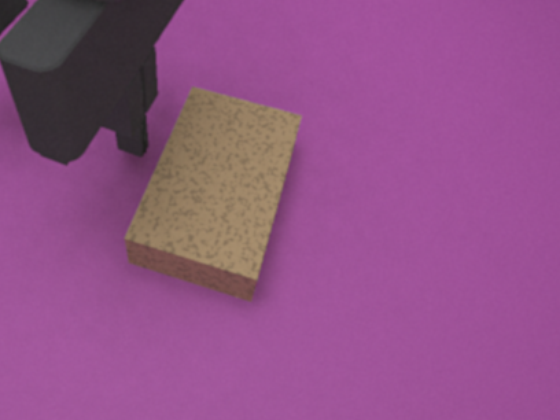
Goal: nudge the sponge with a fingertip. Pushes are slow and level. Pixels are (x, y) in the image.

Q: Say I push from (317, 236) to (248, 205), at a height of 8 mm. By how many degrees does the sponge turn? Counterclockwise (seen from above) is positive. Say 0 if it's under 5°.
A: 0

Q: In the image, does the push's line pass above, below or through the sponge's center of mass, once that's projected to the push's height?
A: Through it

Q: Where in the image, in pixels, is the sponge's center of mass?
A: (219, 185)

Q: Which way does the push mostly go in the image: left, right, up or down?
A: left
